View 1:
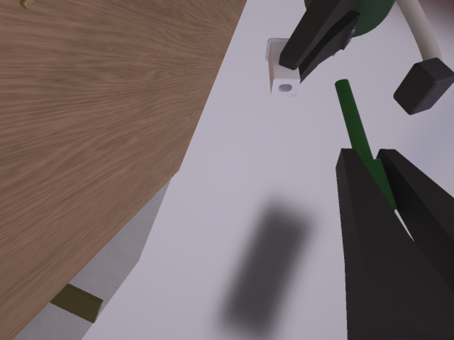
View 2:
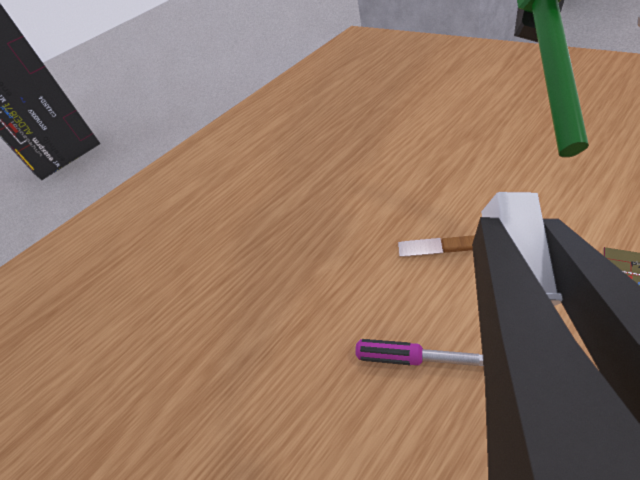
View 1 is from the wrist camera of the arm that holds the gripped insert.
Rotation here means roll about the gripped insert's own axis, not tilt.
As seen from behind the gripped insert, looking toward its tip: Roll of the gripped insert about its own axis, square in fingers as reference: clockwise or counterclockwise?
counterclockwise
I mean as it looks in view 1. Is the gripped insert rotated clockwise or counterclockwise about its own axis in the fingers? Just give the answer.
counterclockwise
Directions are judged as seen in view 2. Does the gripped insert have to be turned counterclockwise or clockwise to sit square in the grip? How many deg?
17 deg counterclockwise
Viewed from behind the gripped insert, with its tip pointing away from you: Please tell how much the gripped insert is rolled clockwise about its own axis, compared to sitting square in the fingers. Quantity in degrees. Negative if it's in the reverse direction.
-17
